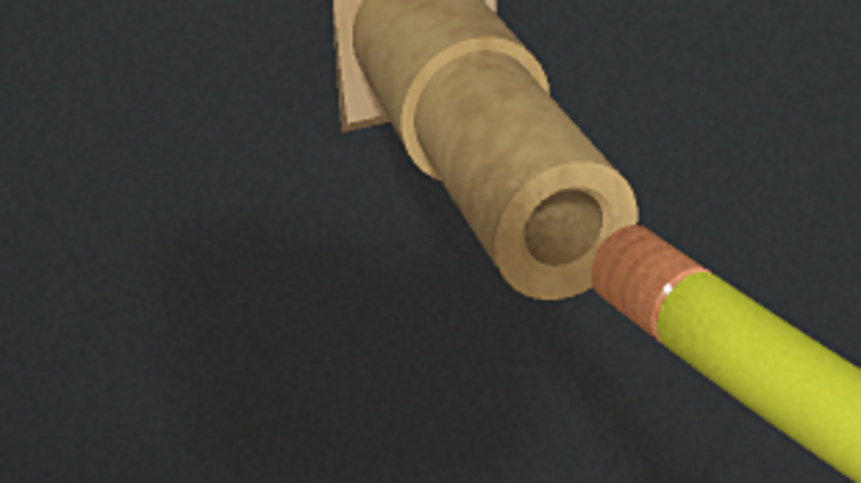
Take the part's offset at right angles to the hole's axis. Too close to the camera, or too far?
Too close.
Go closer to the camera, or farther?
Farther.
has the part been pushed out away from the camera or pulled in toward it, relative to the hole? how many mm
pulled in toward the camera, 1 mm
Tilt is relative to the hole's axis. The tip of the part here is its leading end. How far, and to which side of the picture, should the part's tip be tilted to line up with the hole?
10° to the right
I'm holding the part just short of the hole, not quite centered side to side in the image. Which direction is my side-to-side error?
Rightward.
